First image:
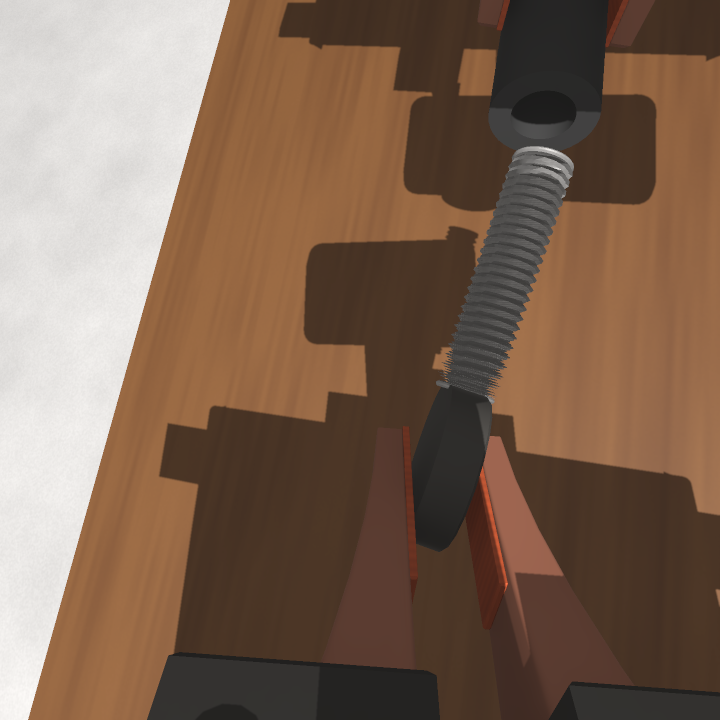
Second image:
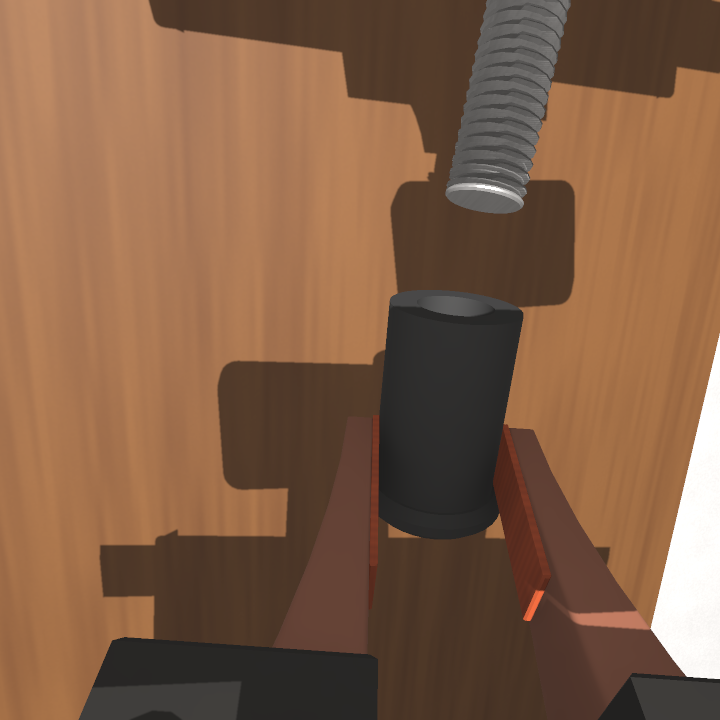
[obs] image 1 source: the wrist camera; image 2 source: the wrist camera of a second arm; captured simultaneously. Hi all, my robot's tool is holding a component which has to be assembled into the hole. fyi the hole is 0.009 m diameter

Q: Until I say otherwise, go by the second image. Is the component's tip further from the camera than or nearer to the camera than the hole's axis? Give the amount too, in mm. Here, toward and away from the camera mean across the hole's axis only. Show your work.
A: The second image: tip at (483, 202), hole at (455, 305)
The first image: tip at (543, 160), hole at (542, 116)
Let g be the gap along the axis, d the offset away from the second image's camera, and s the offset to the right in the second image
s ≈ 1.3 mm
In the second image it looks 10.4 mm out along the axis: 0.97 g + 0.24 d = 10.4
In the first image it looks 5.2 mm out along the axis: 0.71 g + 0.63 d - 0.3 s = 5.2
Solving: g = 11.8 mm, d = -4.5 mm
So: Nearer, 4.5 mm
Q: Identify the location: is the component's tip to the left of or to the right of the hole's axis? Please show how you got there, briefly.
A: Tip at (483, 202), hole at (455, 305)
Gap along the axis ≈ 11.8 mm
Pushed straight in, it lands at (466, 316)
Its miss has a component of 12.3 px to the right
Scale that way ≈ 9.15 px/mm
Offset = 12.3 / 9.15 = 1.3 mm
So: Right
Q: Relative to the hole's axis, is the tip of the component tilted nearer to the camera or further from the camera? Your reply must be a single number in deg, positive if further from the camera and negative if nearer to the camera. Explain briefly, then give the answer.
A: If it were straight, the component would be seen about 87° from end-on
It's seen about 106° from end-on
Its tail end leans 106 - 87 = 19° further from the camera, so its tip points nearer to the camera
So: -19
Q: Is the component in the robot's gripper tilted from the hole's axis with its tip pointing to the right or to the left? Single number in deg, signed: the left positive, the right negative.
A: +5
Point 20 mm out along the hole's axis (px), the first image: (529, 236)
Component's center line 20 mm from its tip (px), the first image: (493, 309)
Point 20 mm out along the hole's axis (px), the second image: (481, 114)
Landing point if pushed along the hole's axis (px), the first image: (551, 89)
